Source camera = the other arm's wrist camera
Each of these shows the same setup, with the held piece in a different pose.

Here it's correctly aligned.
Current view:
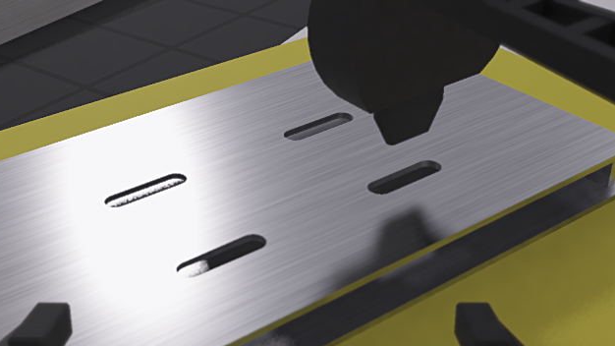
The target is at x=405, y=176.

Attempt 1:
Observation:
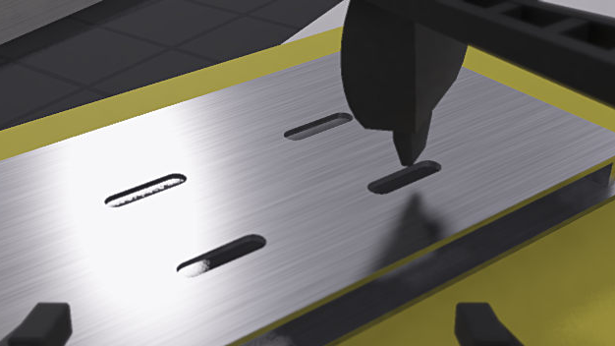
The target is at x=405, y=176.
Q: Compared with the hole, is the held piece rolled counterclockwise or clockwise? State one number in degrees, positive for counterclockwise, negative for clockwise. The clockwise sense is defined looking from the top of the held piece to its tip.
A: 30.4
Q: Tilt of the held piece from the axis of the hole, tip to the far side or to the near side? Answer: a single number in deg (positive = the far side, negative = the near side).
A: -4.3
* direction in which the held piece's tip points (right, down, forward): [0.09, 0.84, 0.54]
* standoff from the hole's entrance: 7.3 mm

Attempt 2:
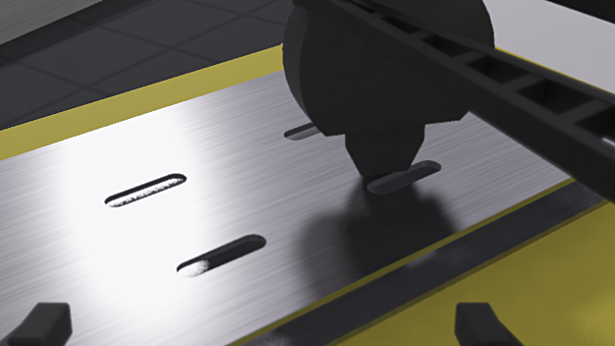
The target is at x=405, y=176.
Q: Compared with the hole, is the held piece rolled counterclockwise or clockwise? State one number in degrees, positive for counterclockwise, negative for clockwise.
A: -21.5
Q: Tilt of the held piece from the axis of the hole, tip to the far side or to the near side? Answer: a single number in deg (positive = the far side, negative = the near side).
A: -6.8
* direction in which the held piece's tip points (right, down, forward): [0.03, 0.86, 0.51]
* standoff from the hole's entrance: 0.5 mm

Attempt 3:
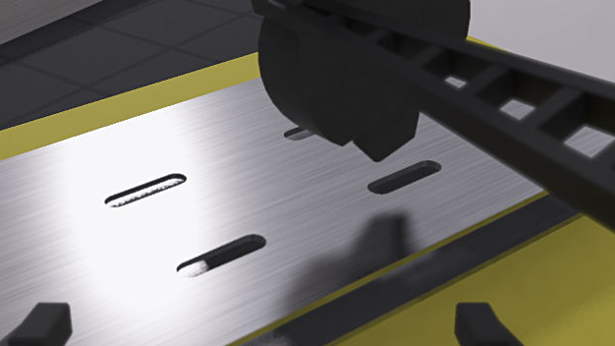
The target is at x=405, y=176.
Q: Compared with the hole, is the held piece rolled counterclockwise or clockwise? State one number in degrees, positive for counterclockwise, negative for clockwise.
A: 0.0
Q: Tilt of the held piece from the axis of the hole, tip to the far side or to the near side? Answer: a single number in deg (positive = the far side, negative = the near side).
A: 7.0
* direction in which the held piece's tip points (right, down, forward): [0.28, 0.70, 0.65]
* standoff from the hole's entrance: 9.9 mm

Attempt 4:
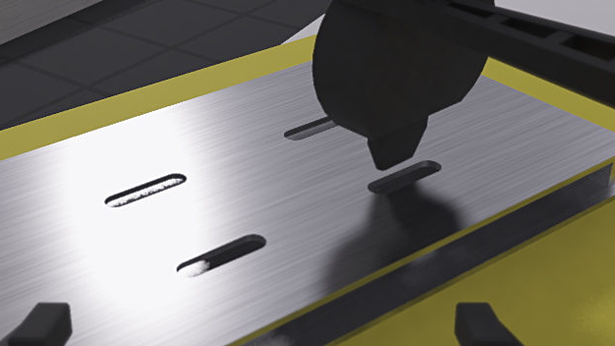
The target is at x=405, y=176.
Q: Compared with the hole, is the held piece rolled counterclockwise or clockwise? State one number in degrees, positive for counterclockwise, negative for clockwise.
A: 8.9
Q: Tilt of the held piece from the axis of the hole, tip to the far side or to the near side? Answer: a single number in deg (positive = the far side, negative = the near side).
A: -2.5
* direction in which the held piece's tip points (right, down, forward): [-0.03, 0.81, 0.58]
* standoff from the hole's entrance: 2.6 mm

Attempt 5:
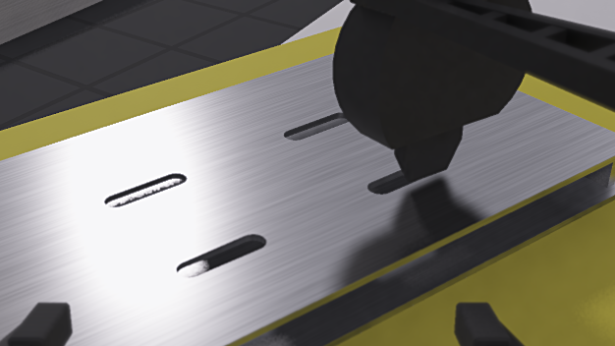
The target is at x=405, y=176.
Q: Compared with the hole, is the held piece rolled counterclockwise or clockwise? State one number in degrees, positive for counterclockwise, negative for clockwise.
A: -0.8
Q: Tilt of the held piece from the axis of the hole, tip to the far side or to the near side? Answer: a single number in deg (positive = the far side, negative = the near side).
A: -3.5
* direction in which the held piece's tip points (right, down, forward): [0.02, 0.83, 0.56]
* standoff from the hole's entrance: 1.8 mm

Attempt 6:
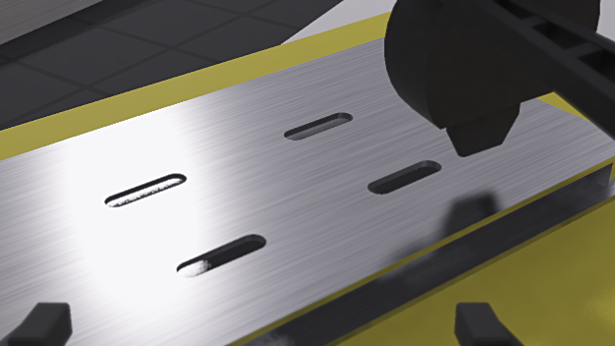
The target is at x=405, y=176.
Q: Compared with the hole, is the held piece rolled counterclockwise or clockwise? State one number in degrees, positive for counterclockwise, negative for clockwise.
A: -8.4
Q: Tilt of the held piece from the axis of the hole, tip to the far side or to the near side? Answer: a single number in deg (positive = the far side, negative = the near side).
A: 3.1
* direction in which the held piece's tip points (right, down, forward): [0.05, 0.76, 0.65]
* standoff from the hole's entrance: 7.1 mm

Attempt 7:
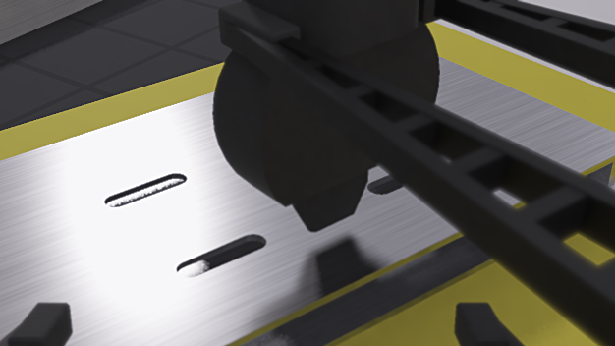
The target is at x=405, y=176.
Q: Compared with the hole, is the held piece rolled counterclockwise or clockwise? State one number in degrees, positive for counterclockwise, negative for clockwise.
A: 2.3
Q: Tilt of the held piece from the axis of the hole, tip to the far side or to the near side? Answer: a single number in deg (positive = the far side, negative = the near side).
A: 0.0
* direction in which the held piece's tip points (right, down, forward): [0.03, 0.79, 0.61]
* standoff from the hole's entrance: 3.5 mm
